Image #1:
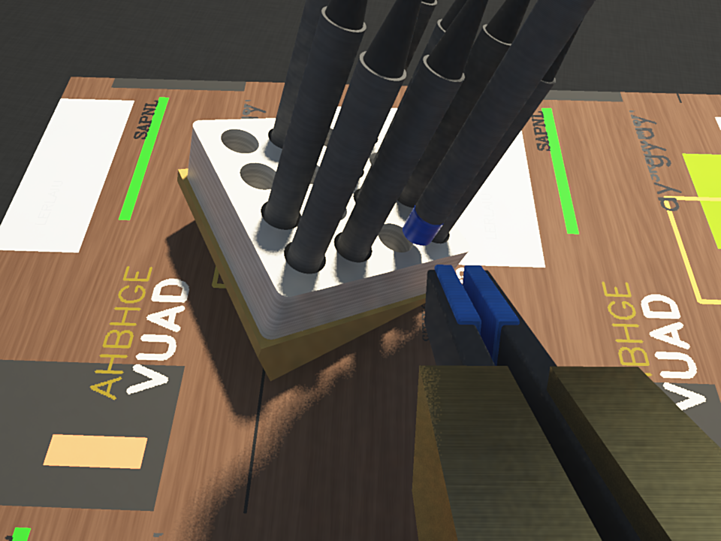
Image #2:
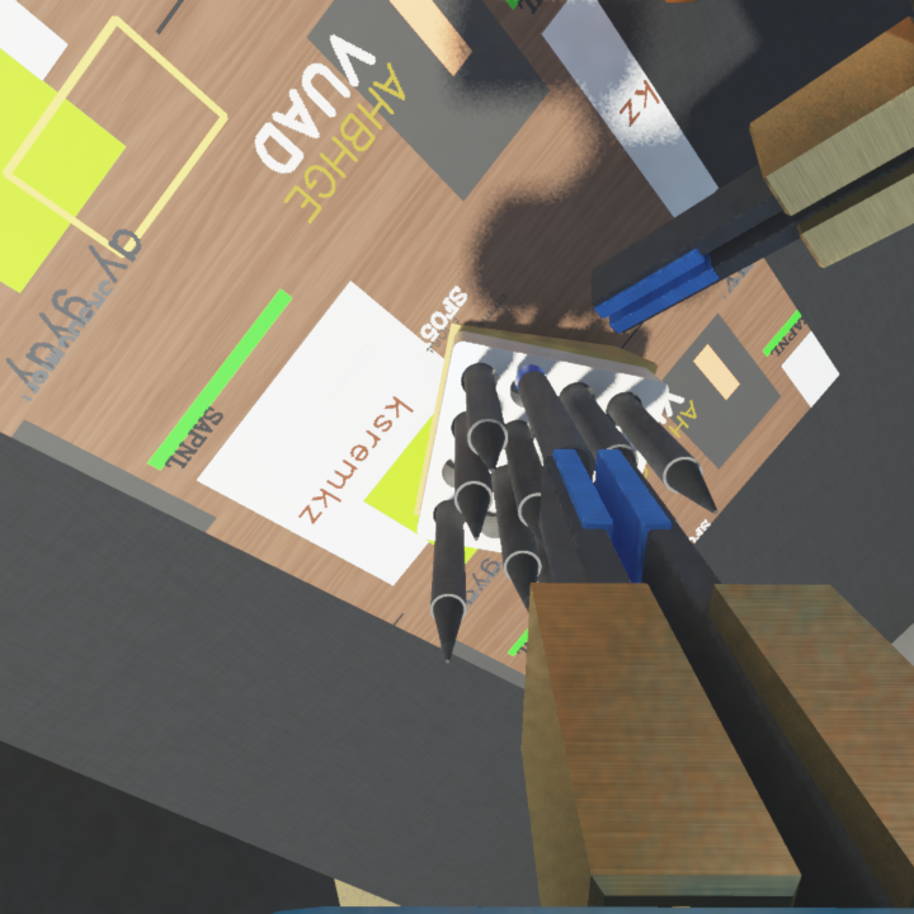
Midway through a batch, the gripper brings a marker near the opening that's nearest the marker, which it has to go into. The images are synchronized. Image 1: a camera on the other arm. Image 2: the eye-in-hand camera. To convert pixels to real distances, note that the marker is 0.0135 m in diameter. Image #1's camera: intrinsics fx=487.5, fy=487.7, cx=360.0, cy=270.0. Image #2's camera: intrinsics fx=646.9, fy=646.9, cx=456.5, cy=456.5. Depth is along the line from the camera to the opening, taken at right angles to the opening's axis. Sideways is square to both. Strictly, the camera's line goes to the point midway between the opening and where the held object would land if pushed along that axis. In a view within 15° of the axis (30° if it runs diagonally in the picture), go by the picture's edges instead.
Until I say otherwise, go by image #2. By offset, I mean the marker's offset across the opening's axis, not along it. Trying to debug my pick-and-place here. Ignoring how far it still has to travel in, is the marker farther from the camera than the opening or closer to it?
Closer

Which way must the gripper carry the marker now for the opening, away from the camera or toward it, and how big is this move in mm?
Away from the camera, 6.9 mm.

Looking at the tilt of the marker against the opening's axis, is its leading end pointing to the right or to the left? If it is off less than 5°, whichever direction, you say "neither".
neither
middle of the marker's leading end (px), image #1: (416, 235)
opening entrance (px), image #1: (395, 237)
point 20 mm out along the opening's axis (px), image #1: (414, 205)
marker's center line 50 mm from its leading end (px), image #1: (476, 140)
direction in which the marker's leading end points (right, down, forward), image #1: [-0.34, 0.61, 0.72]
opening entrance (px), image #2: (528, 390)
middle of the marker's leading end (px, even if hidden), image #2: (530, 379)
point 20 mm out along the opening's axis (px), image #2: (533, 402)
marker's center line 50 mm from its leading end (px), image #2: (545, 411)
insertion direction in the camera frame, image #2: [0.00, -0.34, 0.94]
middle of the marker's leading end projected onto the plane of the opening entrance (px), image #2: (528, 374)
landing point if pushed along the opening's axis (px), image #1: (407, 249)

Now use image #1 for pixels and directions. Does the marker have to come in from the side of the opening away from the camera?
No

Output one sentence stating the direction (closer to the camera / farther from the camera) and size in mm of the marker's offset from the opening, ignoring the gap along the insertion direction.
The marker is 2.6 mm closer to the camera.
